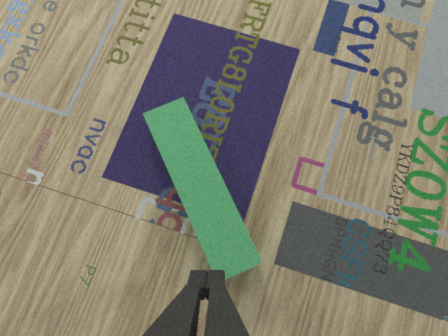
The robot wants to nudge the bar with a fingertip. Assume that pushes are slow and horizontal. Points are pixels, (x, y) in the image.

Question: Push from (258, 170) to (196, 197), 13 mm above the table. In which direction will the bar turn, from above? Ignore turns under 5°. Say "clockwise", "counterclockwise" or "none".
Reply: clockwise
